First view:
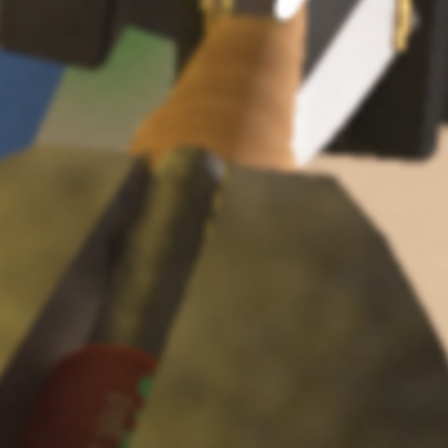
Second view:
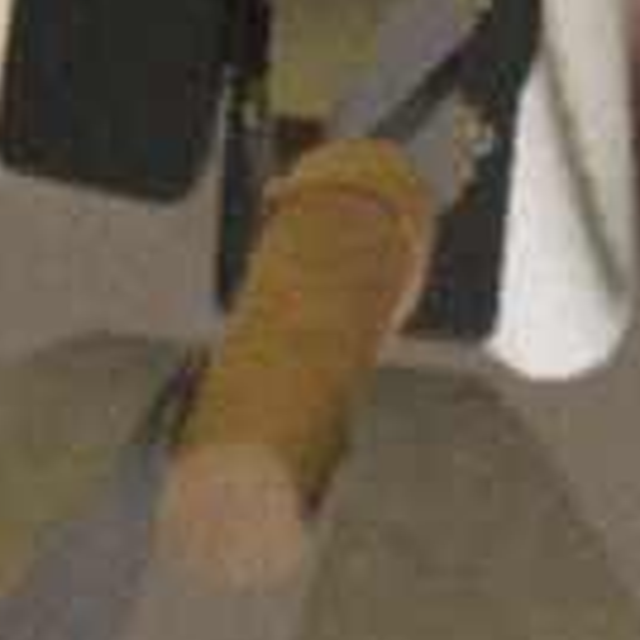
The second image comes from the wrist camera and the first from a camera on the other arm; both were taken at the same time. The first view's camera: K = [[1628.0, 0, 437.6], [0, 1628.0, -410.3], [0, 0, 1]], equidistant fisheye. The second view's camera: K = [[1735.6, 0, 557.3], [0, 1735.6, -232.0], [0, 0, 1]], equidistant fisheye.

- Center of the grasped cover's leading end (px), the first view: (185, 255)
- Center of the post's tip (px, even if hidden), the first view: (193, 172)
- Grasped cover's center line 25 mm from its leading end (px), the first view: (218, 156)
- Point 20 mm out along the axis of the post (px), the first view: (216, 102)
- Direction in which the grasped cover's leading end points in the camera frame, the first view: [0.01, 0.02, -1.00]
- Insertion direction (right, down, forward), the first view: [0.03, 0.00, -1.00]
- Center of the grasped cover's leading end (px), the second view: (357, 212)
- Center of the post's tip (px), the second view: (284, 206)
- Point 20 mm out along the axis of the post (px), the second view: (258, 254)
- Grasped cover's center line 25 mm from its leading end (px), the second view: (330, 278)
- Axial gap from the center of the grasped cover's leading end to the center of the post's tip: 0.0003 m
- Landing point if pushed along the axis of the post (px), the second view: (357, 211)
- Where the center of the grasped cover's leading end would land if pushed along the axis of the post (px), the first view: (185, 257)
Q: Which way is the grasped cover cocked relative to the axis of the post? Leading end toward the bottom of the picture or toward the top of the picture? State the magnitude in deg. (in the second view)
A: 0.8° up
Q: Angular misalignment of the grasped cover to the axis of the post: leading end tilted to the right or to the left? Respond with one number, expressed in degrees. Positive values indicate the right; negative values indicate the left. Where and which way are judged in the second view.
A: 1.1
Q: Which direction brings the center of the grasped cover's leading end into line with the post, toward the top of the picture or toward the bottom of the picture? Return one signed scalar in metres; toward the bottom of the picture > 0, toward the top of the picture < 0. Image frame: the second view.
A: -0.0005
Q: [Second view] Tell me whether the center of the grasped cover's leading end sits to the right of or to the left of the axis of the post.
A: Right
